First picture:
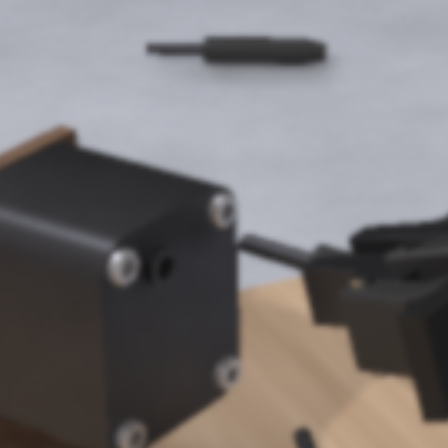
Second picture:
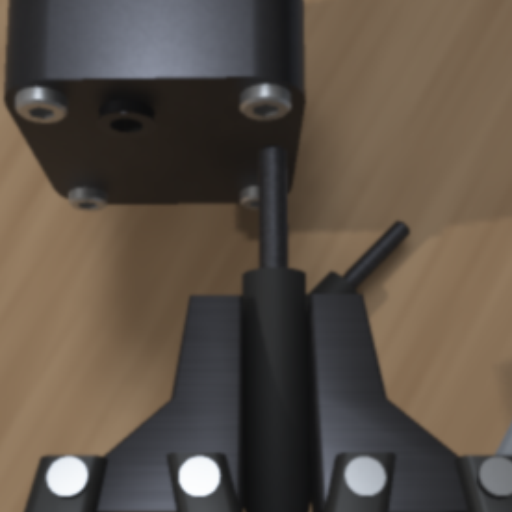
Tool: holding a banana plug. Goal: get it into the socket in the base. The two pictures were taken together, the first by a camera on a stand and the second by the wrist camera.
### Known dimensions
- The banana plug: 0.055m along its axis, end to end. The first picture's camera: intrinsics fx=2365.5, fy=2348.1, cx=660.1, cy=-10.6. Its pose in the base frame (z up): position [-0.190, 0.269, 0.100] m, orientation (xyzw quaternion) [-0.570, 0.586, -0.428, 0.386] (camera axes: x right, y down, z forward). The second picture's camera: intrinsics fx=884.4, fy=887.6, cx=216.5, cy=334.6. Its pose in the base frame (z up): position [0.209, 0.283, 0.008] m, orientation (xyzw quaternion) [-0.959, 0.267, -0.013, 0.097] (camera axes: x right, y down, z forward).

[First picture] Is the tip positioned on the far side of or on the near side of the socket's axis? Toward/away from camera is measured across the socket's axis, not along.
Far side

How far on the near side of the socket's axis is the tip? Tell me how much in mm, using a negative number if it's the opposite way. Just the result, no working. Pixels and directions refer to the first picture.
-18.1

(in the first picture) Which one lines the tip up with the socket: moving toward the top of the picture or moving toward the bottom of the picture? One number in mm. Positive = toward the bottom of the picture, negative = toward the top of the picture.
9.0

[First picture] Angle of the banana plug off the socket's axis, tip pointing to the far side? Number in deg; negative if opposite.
-1
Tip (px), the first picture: x=243, y=242
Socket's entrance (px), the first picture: x=165, y=267
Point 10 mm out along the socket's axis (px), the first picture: x=207, y=280
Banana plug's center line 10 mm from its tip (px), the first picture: x=284, y=254
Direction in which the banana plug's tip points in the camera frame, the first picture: [-0.88, -0.21, 0.42]
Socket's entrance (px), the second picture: x=126, y=125
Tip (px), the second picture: x=272, y=148
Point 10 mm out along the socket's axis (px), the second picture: x=125, y=194
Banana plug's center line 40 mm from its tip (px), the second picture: x=276, y=438
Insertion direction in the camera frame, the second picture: [0.00, -0.98, 0.19]
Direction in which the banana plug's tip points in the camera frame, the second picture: [0.00, -0.98, 0.17]
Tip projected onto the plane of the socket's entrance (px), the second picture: x=272, y=129
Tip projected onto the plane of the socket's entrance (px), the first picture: x=231, y=238

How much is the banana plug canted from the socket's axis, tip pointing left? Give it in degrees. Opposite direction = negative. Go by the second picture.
0
